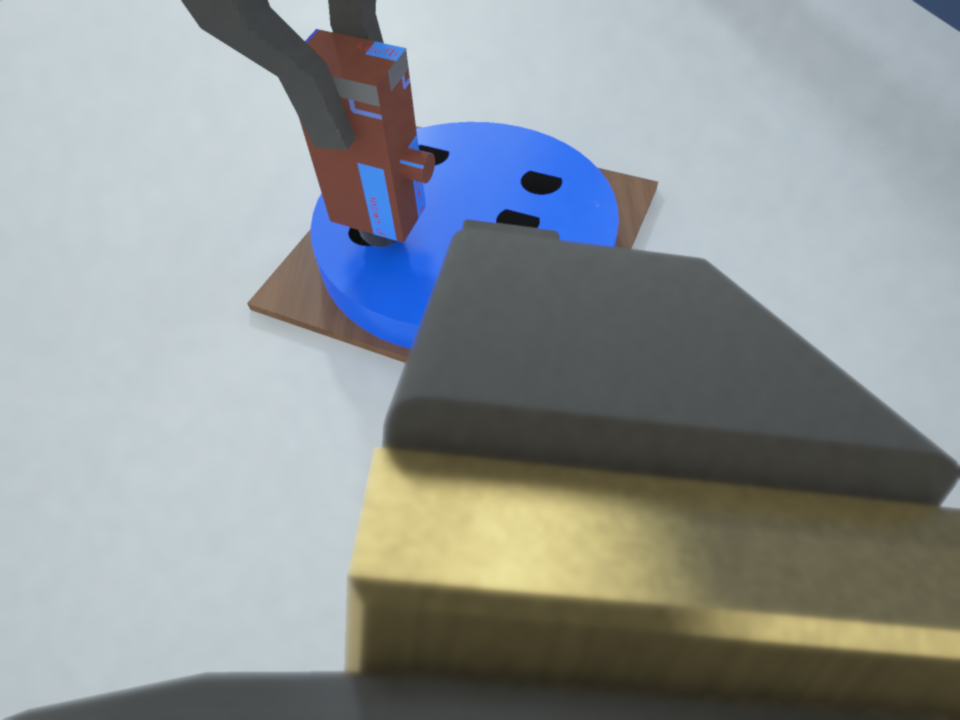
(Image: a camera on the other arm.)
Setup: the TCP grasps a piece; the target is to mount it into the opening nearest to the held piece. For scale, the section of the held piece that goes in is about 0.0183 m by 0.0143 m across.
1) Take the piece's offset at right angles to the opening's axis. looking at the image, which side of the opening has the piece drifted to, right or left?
right

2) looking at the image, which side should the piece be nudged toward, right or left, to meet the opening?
left

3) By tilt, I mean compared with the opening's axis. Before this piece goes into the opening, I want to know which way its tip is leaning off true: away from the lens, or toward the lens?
Away from the lens

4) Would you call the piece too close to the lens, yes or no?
Yes

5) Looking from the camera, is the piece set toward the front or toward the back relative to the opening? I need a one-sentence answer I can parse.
It is set toward the front.
